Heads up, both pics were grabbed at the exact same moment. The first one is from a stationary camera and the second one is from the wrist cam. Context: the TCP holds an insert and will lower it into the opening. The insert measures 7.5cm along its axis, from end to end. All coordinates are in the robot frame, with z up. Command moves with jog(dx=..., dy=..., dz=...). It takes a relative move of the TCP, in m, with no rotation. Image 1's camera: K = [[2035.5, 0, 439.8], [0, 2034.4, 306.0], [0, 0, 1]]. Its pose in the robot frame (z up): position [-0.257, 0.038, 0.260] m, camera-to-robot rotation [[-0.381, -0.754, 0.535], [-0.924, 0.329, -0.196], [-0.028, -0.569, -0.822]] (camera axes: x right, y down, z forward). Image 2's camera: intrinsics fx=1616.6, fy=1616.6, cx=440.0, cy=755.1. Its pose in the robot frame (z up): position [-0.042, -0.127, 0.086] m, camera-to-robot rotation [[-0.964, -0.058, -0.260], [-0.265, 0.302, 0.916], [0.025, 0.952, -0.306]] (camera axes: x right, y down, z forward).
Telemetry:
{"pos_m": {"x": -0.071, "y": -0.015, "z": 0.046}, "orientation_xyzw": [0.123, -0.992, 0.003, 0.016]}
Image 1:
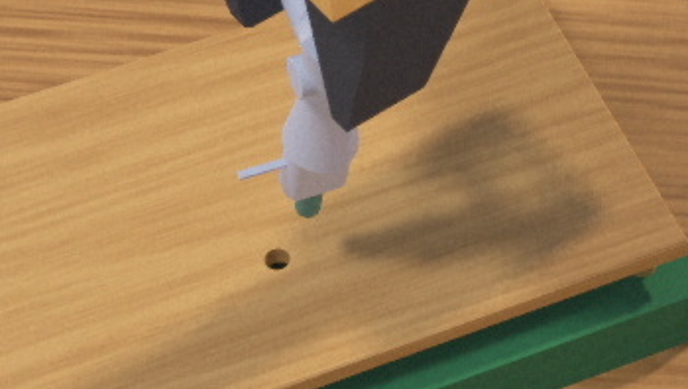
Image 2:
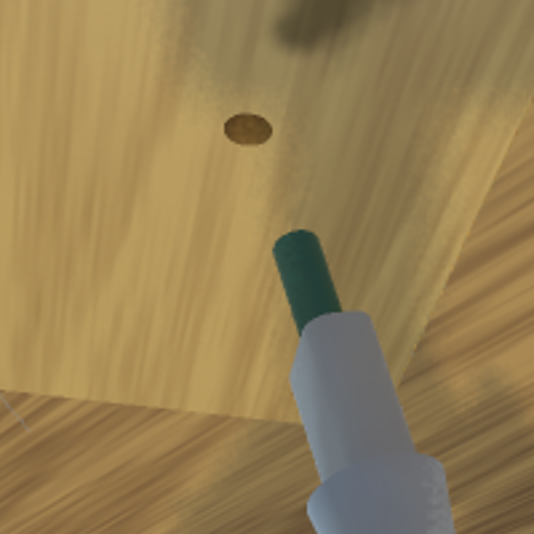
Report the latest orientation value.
[0.123, -0.992, 0.003, 0.016]

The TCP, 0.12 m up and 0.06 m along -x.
jog(dx=-0.060, dy=0.000, dz=0.120)
